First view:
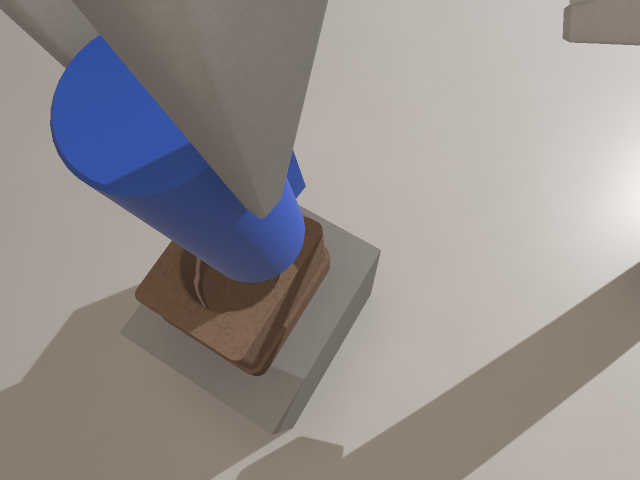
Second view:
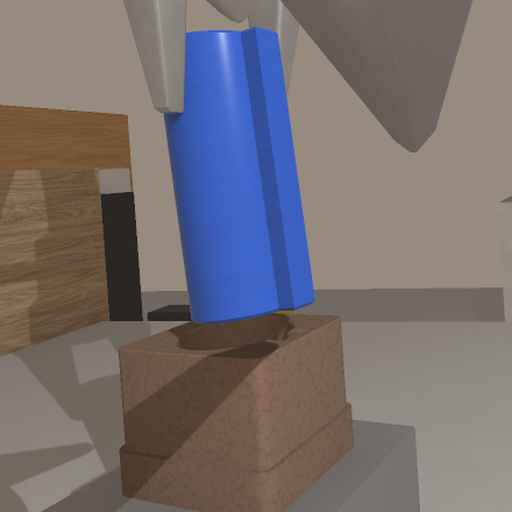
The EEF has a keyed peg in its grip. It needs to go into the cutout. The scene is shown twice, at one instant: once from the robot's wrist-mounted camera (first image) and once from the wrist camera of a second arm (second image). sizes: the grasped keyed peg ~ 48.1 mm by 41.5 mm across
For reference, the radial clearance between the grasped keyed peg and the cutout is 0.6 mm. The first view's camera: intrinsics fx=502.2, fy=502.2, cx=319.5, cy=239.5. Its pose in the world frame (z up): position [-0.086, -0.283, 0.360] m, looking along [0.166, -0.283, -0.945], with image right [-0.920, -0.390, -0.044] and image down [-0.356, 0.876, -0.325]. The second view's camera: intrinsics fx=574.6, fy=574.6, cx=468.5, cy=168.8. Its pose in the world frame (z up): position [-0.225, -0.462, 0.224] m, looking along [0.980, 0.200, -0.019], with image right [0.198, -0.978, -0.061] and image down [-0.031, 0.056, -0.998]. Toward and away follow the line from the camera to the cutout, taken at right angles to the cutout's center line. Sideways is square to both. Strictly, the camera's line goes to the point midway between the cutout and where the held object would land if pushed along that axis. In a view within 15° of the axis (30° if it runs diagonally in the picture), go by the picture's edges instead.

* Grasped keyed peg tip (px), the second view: (251, 309)
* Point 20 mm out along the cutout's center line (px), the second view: (232, 281)
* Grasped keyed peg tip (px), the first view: (254, 232)
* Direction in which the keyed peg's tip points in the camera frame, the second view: [0.14, 0.99, -0.02]
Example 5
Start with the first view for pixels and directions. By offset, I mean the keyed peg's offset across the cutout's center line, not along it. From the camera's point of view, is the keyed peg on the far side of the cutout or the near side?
The far side
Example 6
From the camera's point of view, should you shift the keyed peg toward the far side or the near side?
The near side
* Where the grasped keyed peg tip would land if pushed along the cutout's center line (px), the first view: (258, 241)
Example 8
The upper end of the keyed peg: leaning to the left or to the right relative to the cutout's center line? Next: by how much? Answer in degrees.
Left, 5°
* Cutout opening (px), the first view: (229, 260)
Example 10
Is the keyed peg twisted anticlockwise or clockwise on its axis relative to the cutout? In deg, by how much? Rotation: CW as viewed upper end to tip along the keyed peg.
Clockwise, 7°
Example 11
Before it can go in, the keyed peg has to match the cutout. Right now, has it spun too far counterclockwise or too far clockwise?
clockwise
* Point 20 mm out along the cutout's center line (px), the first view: (218, 245)
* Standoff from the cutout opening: 10.9 mm
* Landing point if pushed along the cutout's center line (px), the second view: (253, 337)
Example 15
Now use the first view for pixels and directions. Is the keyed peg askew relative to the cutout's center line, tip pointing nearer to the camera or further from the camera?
Further
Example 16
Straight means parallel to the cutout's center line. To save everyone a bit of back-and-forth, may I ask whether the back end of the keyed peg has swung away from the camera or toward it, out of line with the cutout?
Toward
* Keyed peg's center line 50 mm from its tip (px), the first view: (217, 188)
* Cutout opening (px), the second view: (235, 331)
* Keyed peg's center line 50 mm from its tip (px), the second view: (233, 180)
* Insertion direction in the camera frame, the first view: [0.04, 0.33, 0.94]
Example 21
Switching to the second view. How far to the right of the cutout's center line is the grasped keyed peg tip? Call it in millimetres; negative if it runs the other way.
6.2
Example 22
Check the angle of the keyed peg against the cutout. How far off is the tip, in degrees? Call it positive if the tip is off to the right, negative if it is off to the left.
+4°
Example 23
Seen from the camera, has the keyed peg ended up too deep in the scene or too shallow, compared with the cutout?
Too shallow
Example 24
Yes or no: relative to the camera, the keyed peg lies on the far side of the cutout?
No
